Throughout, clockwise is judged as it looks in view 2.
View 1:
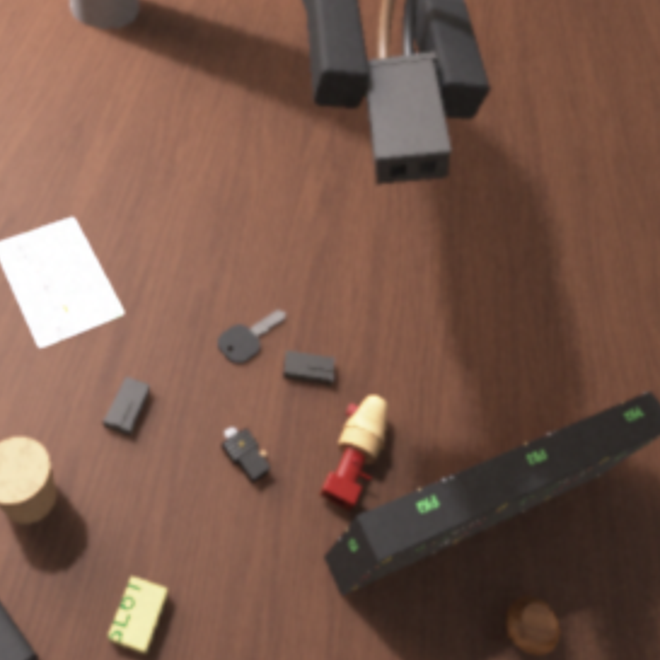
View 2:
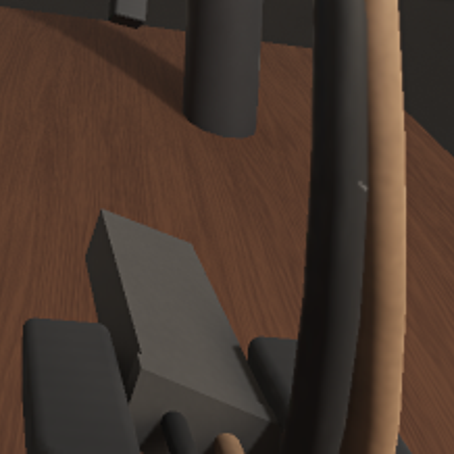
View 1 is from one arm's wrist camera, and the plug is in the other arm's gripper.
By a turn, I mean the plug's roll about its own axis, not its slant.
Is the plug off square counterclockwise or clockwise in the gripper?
clockwise
